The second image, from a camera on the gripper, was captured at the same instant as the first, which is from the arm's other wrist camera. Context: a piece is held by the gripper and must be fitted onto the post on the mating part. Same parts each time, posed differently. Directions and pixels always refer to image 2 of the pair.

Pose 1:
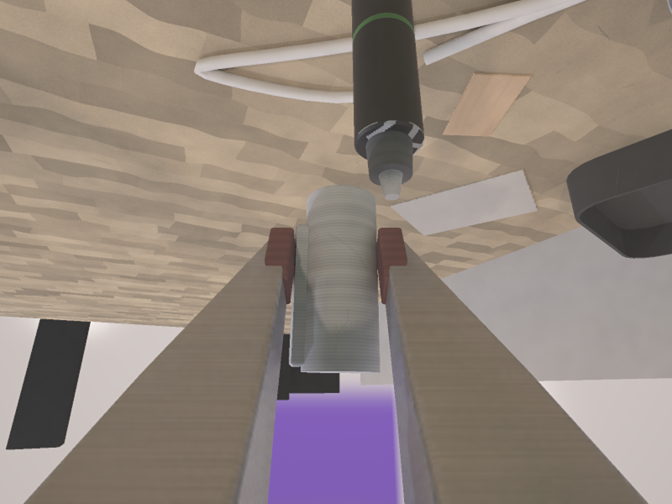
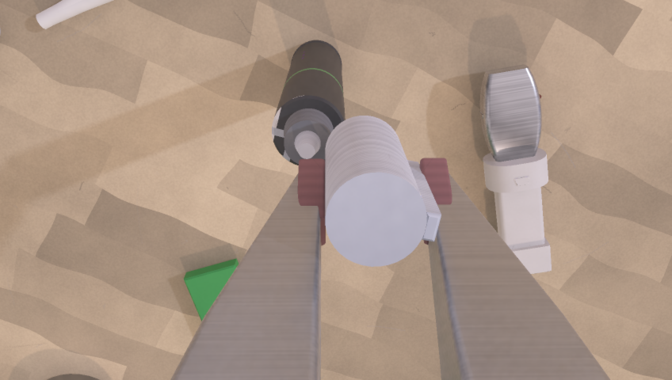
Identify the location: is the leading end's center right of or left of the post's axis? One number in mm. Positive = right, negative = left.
12

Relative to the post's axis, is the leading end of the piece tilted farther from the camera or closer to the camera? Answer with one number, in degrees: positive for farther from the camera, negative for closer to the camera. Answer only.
1
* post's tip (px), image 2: (306, 151)
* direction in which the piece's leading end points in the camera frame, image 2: [-0.02, -0.33, 0.94]
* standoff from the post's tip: 1 mm

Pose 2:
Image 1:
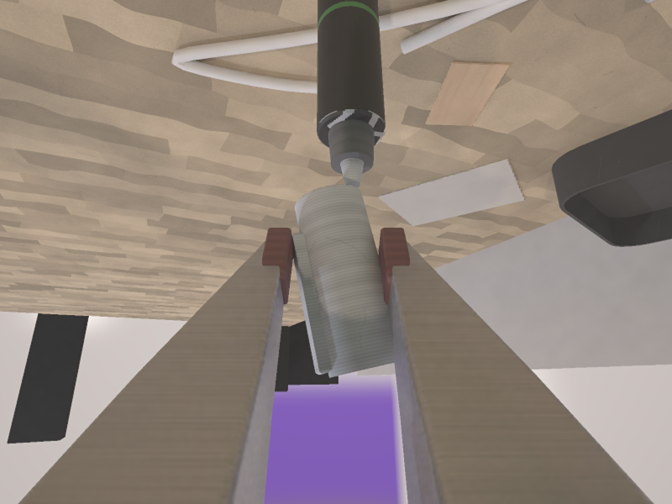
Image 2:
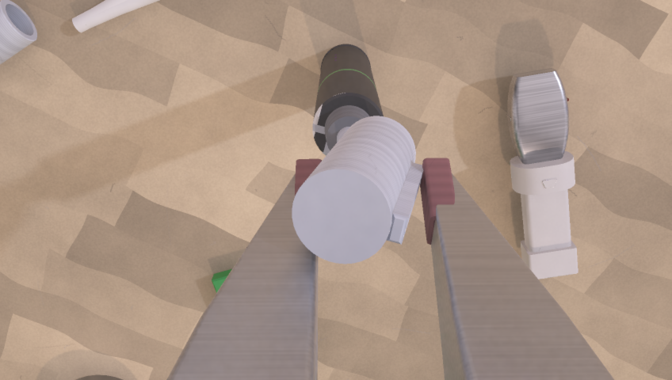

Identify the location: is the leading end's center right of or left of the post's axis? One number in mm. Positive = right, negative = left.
6

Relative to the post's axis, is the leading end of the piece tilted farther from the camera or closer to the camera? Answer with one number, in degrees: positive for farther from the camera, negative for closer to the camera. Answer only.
2
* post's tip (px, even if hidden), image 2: (349, 145)
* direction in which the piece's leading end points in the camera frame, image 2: [0.21, -0.32, 0.93]
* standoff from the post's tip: 4 mm

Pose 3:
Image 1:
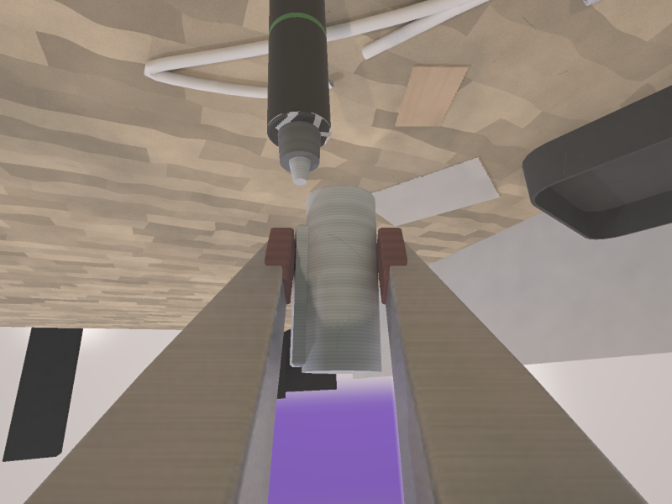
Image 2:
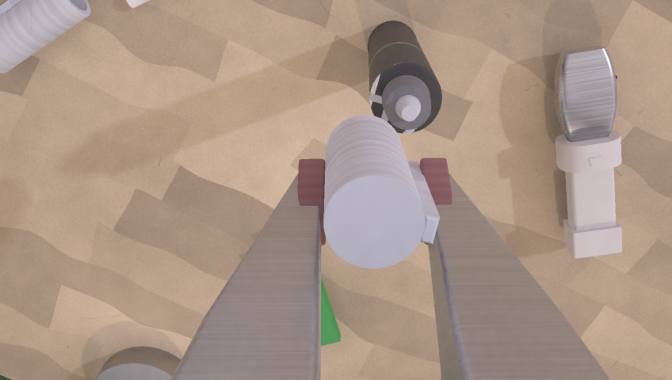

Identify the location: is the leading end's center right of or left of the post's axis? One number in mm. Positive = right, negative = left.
-11

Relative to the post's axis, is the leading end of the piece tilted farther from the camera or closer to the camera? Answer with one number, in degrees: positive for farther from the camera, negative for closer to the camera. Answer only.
0
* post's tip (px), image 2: (409, 113)
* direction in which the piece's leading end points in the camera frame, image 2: [-0.01, -0.35, 0.94]
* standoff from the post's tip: 9 mm
